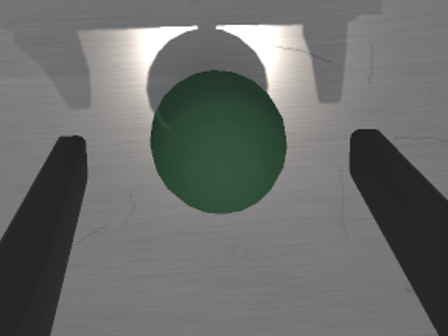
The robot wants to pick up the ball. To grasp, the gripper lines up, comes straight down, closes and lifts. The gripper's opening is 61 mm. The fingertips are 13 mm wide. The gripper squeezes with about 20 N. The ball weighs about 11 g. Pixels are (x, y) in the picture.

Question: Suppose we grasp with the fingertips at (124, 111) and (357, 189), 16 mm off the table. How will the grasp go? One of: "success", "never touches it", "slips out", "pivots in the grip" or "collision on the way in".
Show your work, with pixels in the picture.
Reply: Way in: clear.
The fingers overlap it by 16 mm from their tips.
Width at the pads: 32 mm
Once gripped, the pads press on it head-on.
Weight: about 11 g
Center of mass: (217, 138), 1 mm horizontally from the middle of where it's gripped
The pads can hold that.
Answer: success
